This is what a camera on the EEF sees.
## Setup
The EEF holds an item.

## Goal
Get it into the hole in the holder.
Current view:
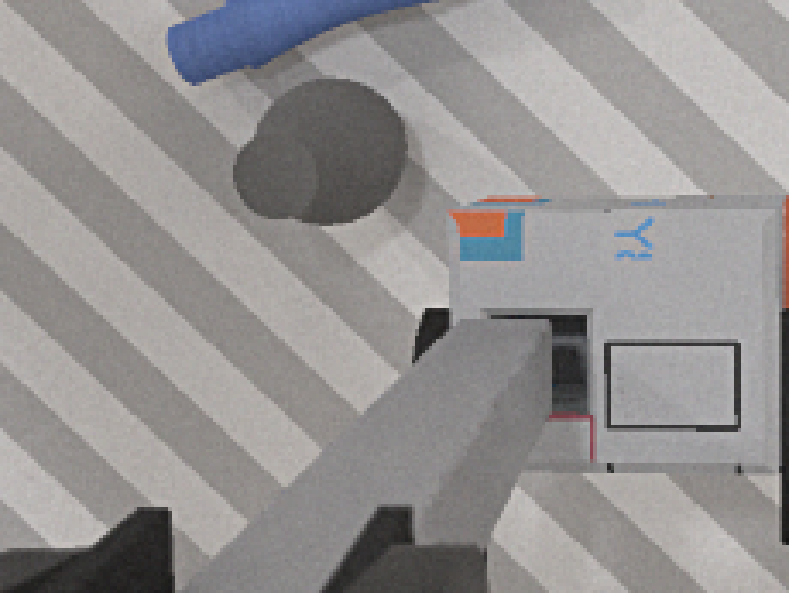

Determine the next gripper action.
Tilt the item's rear end 5° to the left, pivoting on its leading end. Move the item 2.6 mm to the right and 0.7 mm toward the bottom of the picture. Then slide it straight in.
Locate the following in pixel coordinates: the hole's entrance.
x=537, y=365
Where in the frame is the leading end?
x=504, y=365
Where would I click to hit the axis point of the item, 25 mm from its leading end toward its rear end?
x=475, y=406
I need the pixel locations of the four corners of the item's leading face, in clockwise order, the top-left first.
x=456, y=318, x=551, y=317, x=553, y=412, x=458, y=412
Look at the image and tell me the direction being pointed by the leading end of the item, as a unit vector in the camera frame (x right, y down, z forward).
[0.04, -0.12, 0.99]
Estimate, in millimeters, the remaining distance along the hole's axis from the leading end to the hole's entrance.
Can't tell exactly when looking along the axis: about 0 to 10 mm. A side view would settle it.
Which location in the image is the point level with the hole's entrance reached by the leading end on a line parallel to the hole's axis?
x=513, y=358
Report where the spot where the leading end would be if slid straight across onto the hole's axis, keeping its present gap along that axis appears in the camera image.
x=528, y=372
